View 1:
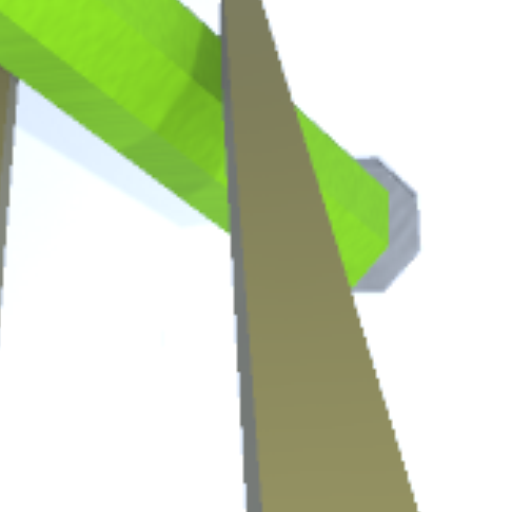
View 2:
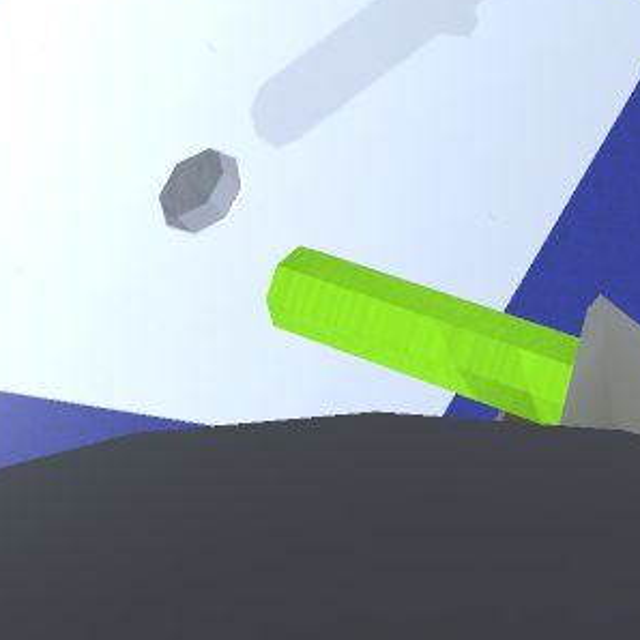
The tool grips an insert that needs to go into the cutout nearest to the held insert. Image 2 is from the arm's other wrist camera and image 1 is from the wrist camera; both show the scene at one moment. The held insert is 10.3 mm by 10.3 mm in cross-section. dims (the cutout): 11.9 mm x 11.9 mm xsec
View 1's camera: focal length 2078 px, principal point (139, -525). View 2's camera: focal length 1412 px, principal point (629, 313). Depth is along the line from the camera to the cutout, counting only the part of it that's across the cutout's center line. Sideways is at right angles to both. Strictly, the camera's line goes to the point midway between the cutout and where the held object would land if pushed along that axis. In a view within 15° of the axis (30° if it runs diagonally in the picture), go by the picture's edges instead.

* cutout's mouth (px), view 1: (354, 223)
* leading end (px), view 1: (329, 223)
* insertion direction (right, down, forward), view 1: [0.19, 0.47, 0.86]
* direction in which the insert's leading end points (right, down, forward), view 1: [0.43, 0.55, 0.71]
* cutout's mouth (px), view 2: (202, 192)
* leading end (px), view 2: (296, 288)
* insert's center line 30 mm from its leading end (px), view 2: (500, 359)
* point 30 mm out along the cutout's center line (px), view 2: (333, 298)
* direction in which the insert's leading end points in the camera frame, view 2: [-0.87, -0.28, 0.41]
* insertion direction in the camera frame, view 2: [-0.70, -0.49, 0.52]
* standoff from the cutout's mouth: 27.8 mm
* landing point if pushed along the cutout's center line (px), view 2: (176, 188)
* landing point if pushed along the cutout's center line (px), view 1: (363, 271)
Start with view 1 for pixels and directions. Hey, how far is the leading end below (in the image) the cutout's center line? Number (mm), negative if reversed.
4.3
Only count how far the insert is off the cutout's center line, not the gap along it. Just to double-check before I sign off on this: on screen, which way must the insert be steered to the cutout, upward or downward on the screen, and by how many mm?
Upward, 4.3 mm
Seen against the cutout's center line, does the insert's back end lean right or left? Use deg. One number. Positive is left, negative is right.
14
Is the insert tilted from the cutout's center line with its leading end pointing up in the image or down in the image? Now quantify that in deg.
down, 8 degrees
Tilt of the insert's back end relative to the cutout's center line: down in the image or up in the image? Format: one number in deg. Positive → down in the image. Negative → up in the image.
-8
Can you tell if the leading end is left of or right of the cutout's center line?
right
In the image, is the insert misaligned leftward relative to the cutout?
No
